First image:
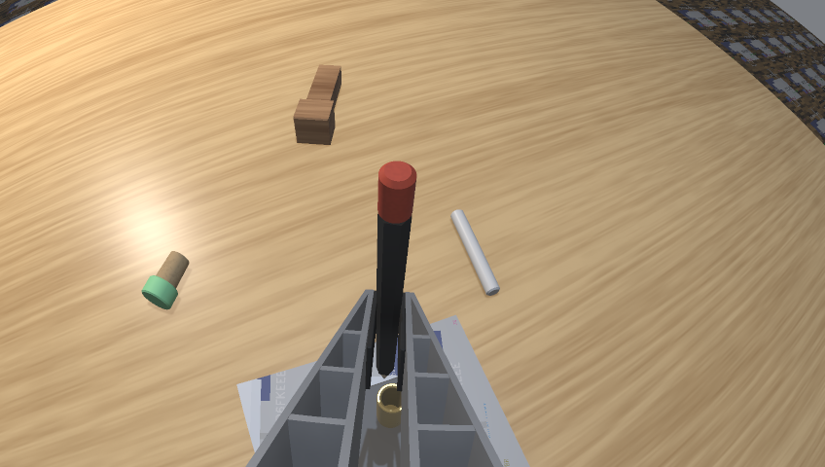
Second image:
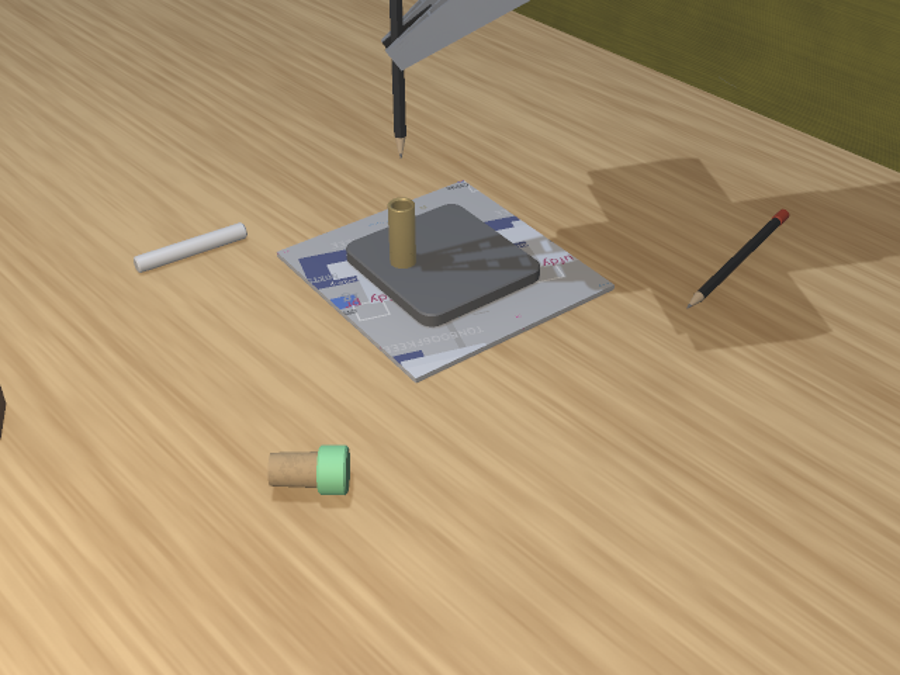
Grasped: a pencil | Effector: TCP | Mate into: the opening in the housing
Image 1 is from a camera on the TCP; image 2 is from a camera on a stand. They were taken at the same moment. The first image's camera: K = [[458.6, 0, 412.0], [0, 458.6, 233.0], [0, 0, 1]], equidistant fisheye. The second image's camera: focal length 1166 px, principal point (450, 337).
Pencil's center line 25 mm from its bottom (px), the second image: (399, 115)
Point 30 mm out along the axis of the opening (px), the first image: (394, 379)
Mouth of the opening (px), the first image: (392, 397)
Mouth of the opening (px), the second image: (401, 204)
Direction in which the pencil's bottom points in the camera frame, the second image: [0.00, 0.78, 0.62]
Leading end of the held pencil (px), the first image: (384, 378)
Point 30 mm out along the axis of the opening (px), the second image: (399, 155)
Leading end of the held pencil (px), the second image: (401, 158)
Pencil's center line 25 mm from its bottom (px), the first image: (385, 357)
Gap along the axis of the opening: 30.8 mm
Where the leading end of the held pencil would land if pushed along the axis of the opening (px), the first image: (383, 397)
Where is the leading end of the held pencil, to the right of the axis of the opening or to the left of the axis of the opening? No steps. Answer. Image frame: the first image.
Left
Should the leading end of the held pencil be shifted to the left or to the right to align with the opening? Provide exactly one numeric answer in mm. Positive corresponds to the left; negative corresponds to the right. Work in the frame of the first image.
-4.4
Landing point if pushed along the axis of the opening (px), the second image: (402, 208)
